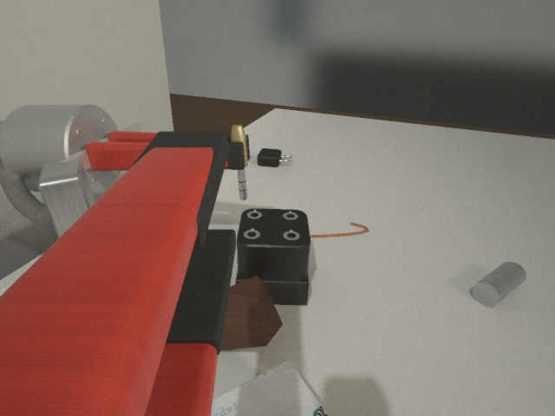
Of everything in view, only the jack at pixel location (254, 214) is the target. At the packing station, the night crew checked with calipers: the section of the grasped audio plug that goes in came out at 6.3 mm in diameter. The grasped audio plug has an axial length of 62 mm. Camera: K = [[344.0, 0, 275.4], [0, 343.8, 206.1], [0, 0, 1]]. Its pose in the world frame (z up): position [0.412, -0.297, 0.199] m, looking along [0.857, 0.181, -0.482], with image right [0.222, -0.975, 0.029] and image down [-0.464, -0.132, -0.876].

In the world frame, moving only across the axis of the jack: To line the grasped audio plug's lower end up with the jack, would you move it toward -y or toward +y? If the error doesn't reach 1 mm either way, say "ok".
-y
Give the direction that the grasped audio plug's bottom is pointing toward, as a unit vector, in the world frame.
[0.00, -0.07, -1.00]
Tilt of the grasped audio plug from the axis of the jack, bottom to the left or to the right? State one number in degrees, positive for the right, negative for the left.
4
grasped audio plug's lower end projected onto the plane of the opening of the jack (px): (244, 208)
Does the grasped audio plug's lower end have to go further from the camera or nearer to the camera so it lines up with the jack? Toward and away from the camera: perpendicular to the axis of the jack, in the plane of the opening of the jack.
nearer
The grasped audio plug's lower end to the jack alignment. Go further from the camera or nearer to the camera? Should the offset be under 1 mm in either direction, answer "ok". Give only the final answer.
nearer
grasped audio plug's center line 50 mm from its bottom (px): (238, 141)
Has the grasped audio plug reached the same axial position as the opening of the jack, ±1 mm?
no
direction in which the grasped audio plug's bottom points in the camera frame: [0.04, 0.88, 0.47]
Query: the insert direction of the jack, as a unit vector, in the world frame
[0.00, 0.00, -1.00]
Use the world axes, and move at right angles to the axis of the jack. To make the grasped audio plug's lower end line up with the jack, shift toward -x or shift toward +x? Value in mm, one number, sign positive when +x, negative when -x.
-8
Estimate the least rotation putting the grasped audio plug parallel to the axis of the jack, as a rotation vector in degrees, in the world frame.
[4, 0, 0]
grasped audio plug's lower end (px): (243, 199)
